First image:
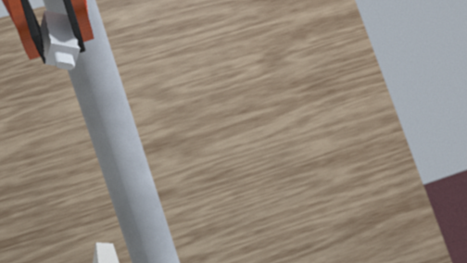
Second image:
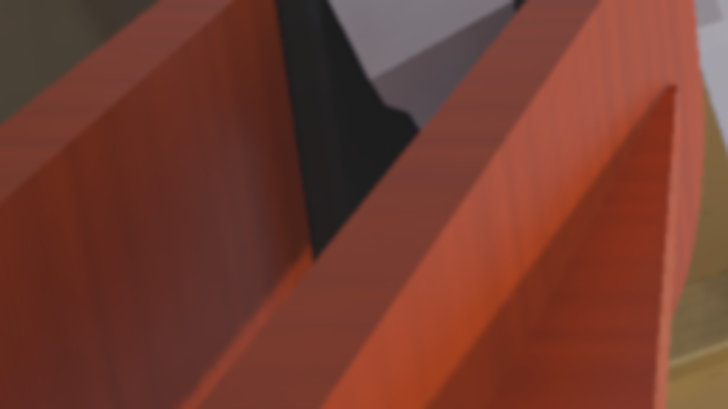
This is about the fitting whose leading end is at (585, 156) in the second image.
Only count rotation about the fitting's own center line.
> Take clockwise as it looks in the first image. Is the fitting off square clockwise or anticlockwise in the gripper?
Clockwise
